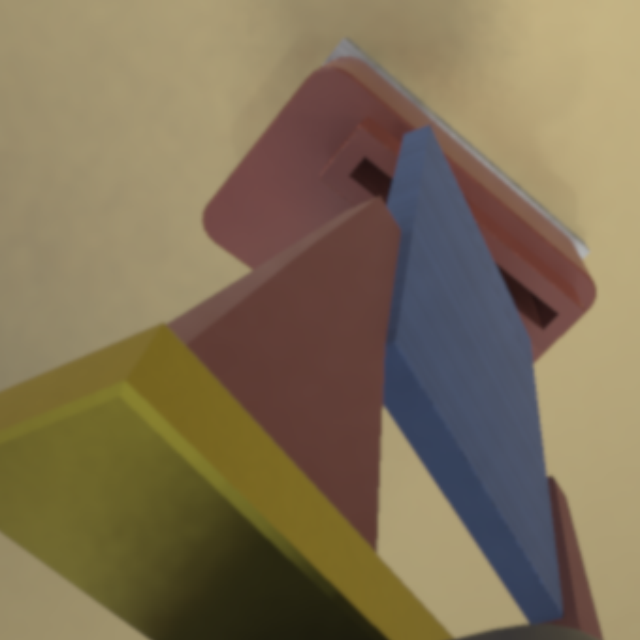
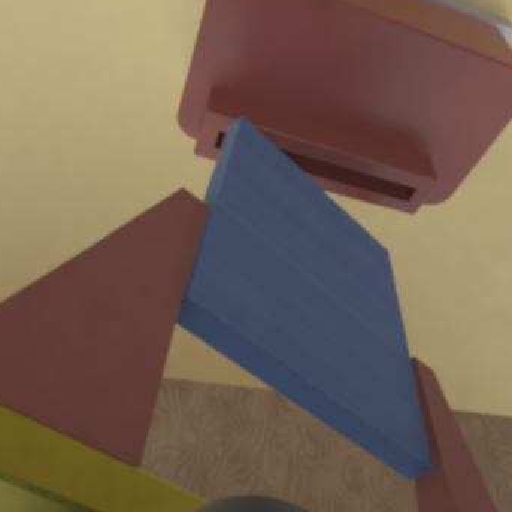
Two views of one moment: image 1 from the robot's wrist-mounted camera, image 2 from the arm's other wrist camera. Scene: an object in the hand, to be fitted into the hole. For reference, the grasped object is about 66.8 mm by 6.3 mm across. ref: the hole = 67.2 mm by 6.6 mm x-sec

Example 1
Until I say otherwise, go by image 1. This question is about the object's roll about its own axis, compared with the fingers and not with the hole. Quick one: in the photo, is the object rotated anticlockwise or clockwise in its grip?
It's rotated clockwise in its grip.
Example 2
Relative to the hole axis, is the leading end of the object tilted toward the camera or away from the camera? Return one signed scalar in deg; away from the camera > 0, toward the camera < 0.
-10.4
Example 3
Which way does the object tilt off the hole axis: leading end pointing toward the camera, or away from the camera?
toward
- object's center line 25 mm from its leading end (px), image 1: [473, 308]
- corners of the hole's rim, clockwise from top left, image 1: [364, 156], [559, 314], [542, 330], [348, 175]
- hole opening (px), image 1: [458, 248]
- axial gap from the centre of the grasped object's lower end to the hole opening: 7.1 mm
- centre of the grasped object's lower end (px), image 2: [313, 194]
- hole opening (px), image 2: [320, 168]
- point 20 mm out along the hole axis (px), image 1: [461, 280]
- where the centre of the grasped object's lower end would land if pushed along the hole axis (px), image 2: [313, 179]
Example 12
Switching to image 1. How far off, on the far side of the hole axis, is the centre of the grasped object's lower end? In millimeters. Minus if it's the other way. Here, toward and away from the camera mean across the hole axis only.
-3.0
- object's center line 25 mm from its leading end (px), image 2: [314, 243]
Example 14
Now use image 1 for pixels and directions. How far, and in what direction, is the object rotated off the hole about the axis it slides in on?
25.9 degrees clockwise
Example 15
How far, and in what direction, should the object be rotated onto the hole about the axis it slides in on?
25.9 degrees counterclockwise
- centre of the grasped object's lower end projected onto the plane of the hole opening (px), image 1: [472, 236]
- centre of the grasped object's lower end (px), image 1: [473, 246]
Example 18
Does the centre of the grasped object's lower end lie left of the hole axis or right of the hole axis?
right
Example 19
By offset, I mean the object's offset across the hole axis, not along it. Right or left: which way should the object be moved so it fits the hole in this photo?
left
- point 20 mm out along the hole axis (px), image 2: [322, 213]
